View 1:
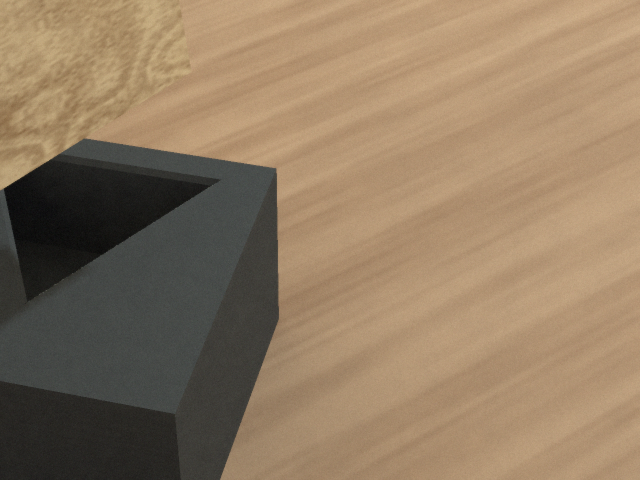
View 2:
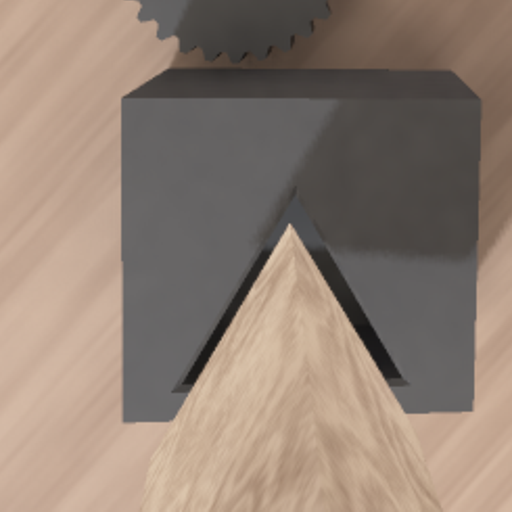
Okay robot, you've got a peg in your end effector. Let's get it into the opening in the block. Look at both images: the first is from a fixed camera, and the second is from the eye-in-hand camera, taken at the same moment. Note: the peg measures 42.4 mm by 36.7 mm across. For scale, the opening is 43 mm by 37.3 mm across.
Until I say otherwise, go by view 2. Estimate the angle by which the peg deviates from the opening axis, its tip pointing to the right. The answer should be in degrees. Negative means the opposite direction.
-6
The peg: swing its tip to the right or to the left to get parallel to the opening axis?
right
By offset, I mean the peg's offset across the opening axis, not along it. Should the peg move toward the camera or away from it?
away
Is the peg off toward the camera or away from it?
toward
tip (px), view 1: (50, 105)
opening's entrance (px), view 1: (78, 205)
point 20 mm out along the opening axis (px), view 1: (66, 117)
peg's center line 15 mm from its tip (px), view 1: (31, 28)
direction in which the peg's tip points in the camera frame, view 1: [0.09, 0.76, 0.64]
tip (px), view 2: (288, 372)
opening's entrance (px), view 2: (293, 322)
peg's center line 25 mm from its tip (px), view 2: (296, 477)
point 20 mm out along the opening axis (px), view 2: (286, 378)
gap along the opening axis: 0.0254 m
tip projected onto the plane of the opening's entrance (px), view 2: (297, 301)
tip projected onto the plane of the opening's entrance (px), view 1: (67, 219)
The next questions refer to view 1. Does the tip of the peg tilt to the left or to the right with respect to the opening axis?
right
